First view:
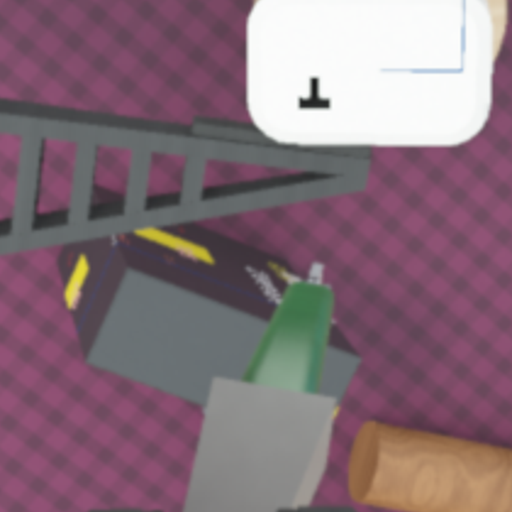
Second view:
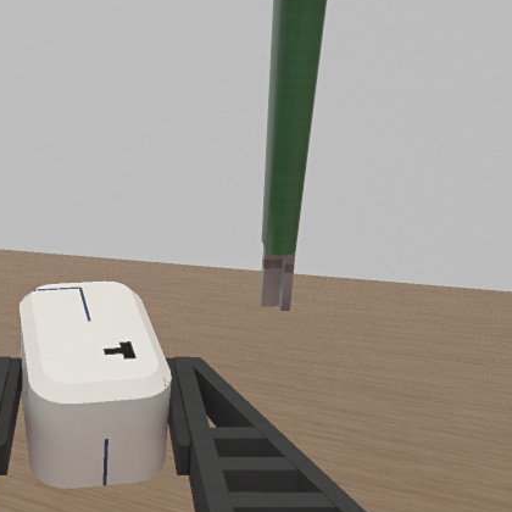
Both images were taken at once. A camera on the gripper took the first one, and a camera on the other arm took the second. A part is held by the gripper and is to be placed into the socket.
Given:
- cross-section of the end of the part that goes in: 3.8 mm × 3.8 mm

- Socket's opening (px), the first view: (314, 93)
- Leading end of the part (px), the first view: (316, 278)
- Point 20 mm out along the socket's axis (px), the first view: (301, 129)
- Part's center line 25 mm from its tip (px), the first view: (296, 339)
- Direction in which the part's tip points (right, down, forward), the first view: [0.17, -0.22, 0.96]
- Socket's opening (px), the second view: (118, 350)
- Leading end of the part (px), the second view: (273, 304)
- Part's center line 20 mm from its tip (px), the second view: (284, 174)
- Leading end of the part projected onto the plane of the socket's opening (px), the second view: (268, 337)
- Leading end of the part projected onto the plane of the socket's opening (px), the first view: (319, 264)
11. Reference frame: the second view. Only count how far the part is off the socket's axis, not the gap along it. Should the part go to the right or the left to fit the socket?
It should go to the left.
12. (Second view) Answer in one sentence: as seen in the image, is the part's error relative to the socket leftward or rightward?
Its error is rightward.
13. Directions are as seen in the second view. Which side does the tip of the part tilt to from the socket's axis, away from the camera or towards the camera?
Away
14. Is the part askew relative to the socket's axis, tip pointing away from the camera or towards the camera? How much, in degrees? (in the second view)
1.6° away
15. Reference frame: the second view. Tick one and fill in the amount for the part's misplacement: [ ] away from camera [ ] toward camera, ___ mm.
Away from camera, 8 mm
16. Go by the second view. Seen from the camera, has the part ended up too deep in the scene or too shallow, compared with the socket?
Too deep
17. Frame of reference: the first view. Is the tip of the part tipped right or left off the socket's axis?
Right
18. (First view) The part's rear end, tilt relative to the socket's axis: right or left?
Left
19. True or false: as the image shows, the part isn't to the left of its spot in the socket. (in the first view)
True
